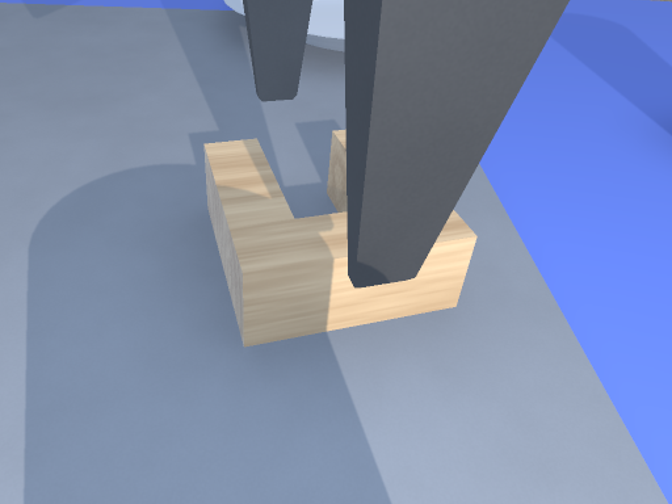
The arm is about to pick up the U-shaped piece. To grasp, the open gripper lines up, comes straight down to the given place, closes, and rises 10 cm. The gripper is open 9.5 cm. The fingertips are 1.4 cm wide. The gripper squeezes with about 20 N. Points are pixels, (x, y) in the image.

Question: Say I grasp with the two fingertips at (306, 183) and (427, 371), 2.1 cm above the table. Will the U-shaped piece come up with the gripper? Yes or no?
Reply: Yes
